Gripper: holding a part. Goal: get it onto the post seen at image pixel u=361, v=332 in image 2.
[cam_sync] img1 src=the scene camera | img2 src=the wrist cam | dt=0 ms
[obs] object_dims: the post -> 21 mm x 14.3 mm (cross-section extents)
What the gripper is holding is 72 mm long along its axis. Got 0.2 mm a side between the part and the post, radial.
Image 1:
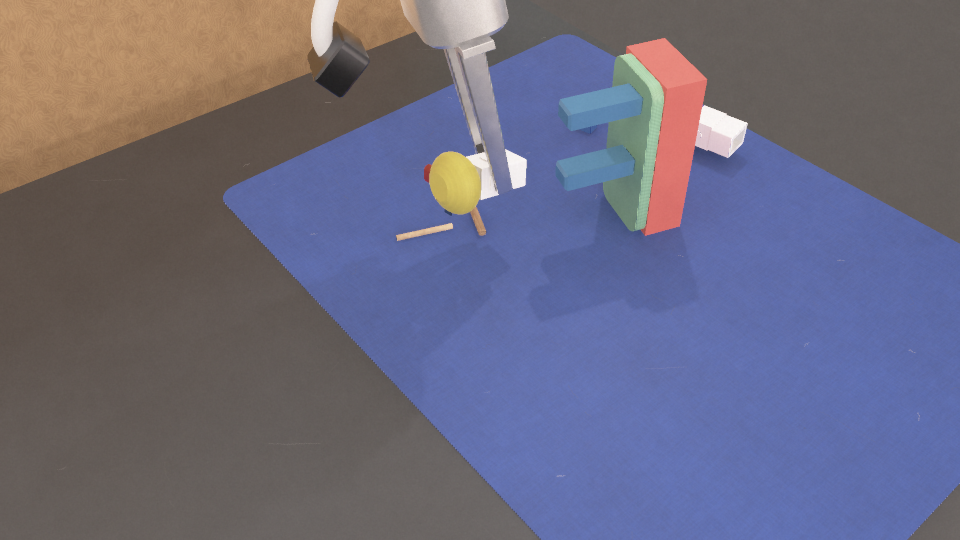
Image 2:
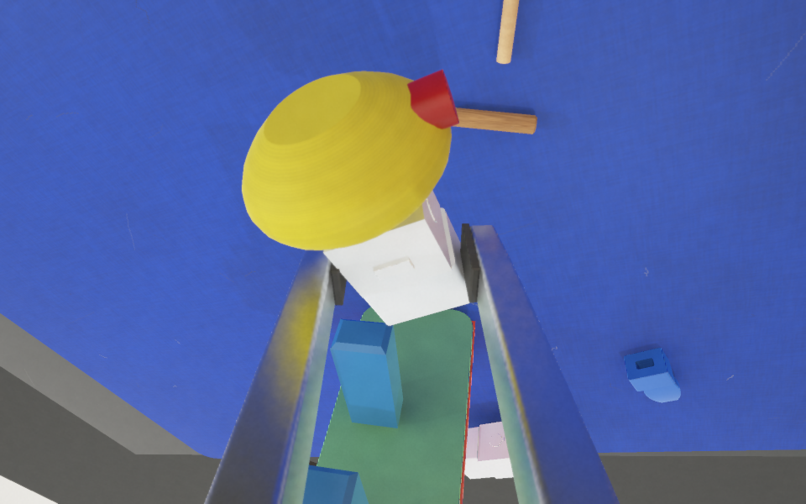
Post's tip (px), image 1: (559, 176)
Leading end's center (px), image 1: (514, 167)
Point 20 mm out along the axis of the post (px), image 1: (535, 182)
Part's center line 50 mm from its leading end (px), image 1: (462, 181)
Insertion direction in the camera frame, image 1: [0.94, -0.25, 0.22]
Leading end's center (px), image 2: (425, 285)
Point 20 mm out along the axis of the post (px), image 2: (354, 297)
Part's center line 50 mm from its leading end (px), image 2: (357, 179)
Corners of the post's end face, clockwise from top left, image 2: (343, 320), (386, 324), (381, 346), (335, 342)
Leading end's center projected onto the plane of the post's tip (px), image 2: (428, 337)
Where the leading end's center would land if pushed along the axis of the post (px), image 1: (547, 159)

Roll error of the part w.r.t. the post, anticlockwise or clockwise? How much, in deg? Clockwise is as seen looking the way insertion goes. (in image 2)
Anticlockwise, 13°

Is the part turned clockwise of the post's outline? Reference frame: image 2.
No.

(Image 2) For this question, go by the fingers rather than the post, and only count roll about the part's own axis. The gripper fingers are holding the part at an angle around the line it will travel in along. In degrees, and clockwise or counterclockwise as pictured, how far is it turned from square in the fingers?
4 degrees, counterclockwise

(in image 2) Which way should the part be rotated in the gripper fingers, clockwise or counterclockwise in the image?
Clockwise

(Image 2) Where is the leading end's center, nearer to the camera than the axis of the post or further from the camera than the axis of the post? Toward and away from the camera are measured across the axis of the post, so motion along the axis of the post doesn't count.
Nearer

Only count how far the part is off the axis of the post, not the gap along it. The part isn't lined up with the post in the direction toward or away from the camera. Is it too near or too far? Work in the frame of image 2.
Too near

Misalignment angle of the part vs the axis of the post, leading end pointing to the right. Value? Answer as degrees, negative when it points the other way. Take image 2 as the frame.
19

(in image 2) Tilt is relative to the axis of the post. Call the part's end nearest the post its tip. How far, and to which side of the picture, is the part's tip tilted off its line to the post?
19° to the right

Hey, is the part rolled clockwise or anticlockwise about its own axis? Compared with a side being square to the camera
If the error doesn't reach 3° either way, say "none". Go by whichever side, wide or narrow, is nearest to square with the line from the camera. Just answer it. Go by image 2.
Clockwise

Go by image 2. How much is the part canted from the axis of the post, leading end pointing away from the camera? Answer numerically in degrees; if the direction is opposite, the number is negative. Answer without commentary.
7

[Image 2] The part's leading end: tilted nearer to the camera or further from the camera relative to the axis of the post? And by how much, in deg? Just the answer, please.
Further, 7°

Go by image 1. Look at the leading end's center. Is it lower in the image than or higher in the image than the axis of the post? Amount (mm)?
Higher, 15.5 mm
